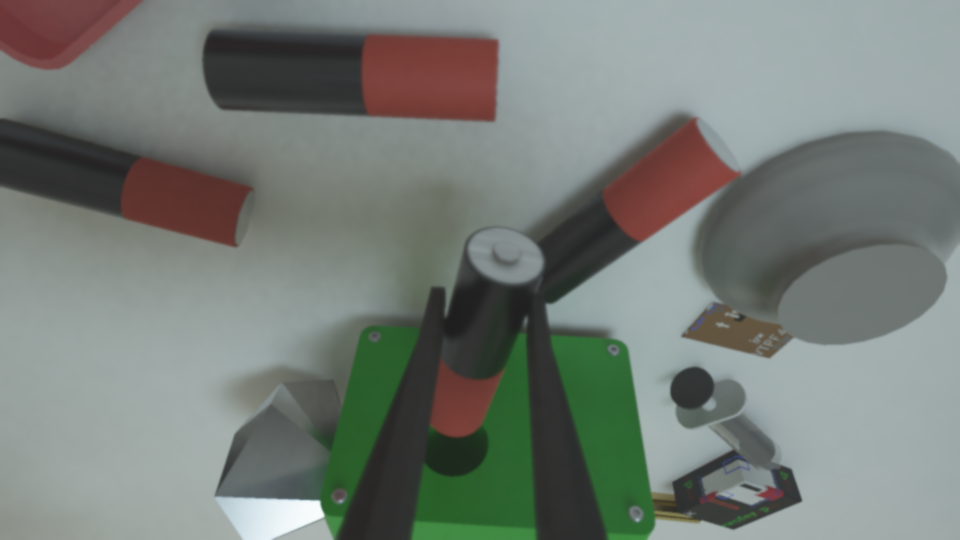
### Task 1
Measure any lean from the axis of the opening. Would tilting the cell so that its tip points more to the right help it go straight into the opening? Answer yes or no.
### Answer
yes
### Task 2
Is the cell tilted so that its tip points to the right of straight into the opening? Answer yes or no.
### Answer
no
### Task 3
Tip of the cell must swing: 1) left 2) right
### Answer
2
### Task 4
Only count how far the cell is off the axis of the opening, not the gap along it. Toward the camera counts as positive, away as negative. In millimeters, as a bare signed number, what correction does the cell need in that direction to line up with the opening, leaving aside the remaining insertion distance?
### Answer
5
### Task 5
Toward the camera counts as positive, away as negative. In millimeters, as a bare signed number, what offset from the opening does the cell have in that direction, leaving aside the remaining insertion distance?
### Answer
-5
